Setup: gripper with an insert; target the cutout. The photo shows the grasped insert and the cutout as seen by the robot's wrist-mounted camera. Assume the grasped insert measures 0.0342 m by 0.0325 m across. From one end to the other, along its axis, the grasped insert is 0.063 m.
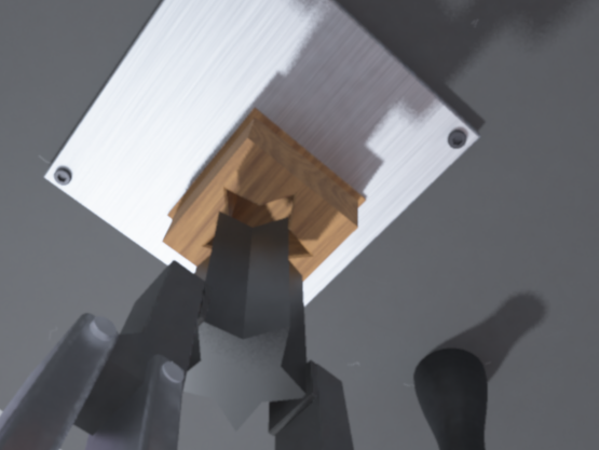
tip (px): [250, 256]
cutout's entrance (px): [258, 234]
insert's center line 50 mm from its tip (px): [242, 344]
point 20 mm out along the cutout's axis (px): [250, 264]
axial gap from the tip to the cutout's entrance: 12 mm
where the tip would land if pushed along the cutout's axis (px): [255, 238]

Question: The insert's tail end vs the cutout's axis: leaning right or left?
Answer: right

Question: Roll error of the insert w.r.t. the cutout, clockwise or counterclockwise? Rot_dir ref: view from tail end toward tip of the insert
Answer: clockwise

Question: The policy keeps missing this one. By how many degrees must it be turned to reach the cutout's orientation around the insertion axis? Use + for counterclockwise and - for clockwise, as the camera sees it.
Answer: 1.8°

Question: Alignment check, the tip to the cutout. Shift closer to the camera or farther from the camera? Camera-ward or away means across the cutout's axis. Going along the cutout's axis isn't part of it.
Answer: closer

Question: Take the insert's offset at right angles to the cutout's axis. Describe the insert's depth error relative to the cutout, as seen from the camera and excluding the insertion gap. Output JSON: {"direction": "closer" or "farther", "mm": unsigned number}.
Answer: {"direction": "farther", "mm": 2}

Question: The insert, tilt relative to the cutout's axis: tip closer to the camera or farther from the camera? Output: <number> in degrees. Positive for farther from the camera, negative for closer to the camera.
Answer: 3.2

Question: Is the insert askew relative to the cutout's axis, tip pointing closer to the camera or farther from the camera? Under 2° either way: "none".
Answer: farther
